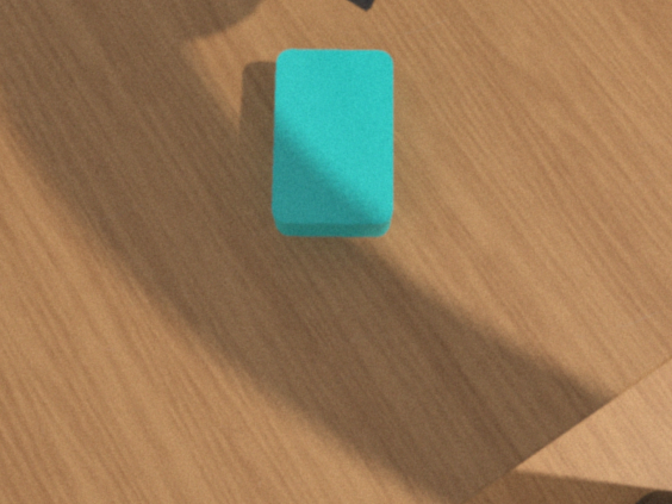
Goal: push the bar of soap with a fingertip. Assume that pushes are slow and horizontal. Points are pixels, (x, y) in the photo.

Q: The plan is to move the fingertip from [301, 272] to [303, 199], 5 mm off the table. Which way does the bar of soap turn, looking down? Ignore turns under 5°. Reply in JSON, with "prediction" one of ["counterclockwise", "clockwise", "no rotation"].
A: {"prediction": "clockwise"}
